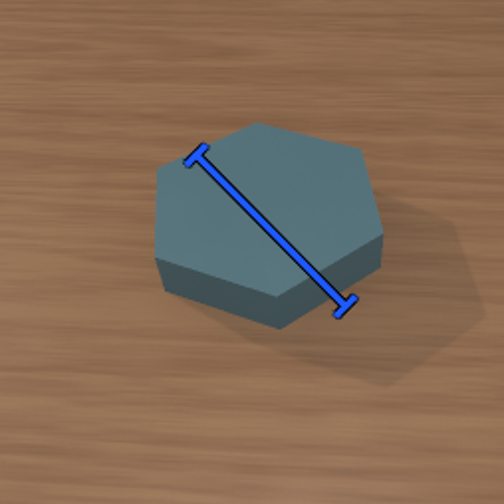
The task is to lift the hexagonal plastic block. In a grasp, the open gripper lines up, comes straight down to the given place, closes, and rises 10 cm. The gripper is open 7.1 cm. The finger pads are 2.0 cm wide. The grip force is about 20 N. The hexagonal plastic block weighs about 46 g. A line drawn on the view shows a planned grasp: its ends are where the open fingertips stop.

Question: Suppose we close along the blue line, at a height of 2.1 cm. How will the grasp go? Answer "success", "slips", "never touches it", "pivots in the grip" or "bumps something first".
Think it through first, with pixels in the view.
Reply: Open fingertips: (196, 155) and (345, 306)
Way in: clear.
Between the pads: nothing. They close 0.6 cm short of it.
Answer: never touches it
